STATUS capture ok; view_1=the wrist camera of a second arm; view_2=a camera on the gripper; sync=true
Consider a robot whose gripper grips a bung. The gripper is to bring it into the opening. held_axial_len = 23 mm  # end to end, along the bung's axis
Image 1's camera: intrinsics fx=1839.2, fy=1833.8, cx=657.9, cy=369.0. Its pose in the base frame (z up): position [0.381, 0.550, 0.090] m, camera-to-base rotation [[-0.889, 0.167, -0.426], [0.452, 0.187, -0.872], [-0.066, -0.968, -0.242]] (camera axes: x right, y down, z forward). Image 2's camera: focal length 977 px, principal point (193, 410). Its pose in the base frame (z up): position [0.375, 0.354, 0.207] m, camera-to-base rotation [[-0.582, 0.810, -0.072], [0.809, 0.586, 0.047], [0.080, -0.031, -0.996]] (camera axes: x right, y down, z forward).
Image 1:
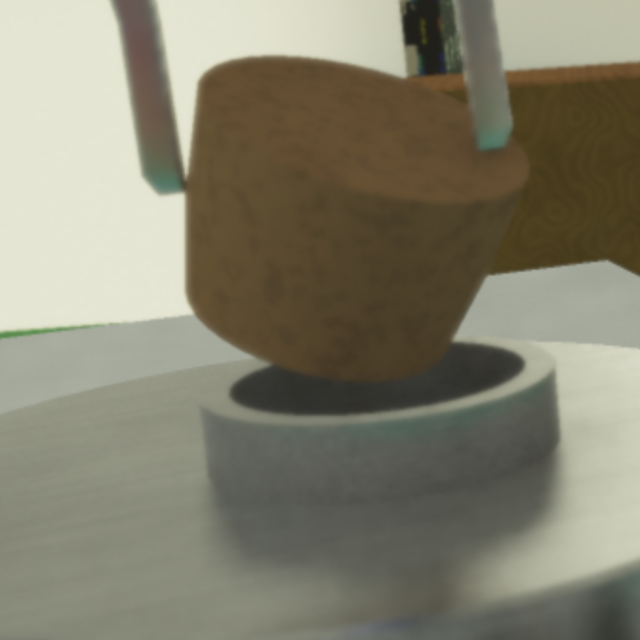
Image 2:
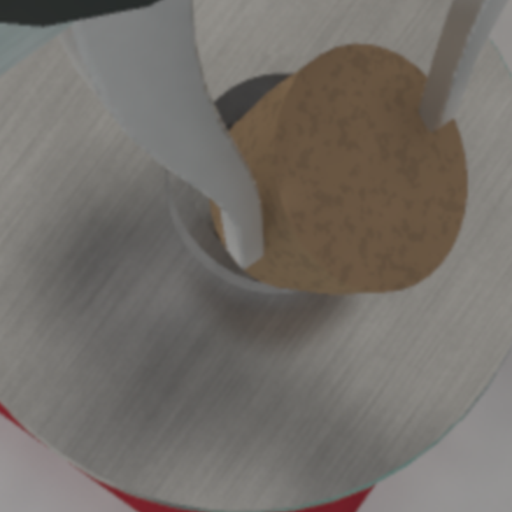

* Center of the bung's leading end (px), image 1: (319, 311)
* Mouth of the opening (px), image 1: (378, 375)
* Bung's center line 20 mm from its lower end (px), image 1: (360, 149)
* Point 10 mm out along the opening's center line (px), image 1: (369, 291)
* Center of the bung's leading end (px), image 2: (286, 199)
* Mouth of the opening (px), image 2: (285, 169)
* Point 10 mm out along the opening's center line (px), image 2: (295, 152)
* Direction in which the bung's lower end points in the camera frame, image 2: [-0.49, 0.01, 0.87]
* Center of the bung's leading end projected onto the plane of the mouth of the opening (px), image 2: (276, 212)
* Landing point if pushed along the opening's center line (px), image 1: (328, 391)

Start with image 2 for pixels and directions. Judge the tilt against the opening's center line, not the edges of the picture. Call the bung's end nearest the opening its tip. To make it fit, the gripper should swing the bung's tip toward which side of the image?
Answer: Right

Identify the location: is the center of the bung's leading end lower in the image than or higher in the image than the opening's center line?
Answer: Lower

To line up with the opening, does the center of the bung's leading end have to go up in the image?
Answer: Yes

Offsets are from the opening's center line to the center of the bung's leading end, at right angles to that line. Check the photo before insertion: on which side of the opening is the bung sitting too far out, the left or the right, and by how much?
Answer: The left, 1 mm

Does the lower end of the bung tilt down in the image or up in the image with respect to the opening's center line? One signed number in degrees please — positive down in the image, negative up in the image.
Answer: -1

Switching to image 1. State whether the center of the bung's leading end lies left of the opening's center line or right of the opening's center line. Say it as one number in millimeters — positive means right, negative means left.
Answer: -6

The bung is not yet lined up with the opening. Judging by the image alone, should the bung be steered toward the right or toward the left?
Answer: Toward the right

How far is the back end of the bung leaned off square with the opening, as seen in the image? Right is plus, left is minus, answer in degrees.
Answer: 18°
